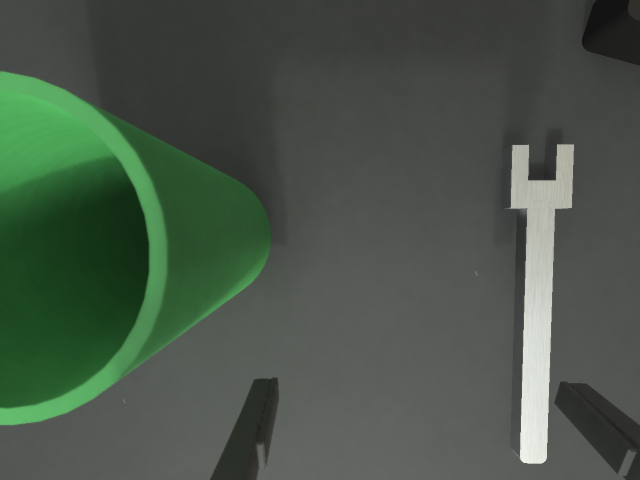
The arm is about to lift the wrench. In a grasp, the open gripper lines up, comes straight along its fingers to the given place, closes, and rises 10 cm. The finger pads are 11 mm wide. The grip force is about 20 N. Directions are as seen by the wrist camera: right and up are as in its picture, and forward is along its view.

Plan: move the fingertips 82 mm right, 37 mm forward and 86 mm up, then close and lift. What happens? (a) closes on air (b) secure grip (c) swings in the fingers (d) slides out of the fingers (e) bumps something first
b

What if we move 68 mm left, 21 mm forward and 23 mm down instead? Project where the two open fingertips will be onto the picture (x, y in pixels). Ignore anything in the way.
(138, 414) and (370, 418)

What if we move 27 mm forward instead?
(286, 359) and (510, 362)

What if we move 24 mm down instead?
(278, 448) and (556, 453)
